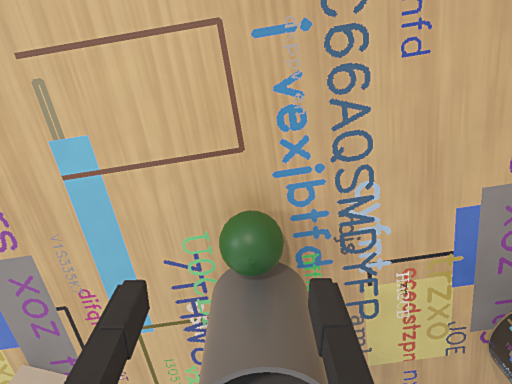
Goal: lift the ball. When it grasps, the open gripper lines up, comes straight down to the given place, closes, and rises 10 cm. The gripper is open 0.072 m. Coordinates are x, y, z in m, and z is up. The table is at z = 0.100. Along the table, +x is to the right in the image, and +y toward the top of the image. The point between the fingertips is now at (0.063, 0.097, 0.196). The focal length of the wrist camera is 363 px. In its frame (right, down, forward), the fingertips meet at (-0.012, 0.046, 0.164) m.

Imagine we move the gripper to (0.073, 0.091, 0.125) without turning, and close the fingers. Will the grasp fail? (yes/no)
no
